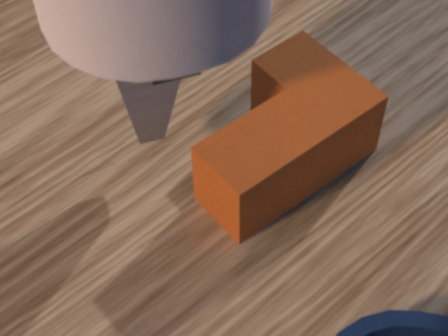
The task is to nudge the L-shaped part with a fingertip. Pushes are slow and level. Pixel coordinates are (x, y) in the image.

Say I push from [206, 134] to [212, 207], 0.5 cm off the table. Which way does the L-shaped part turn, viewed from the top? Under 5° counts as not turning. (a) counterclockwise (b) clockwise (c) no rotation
a
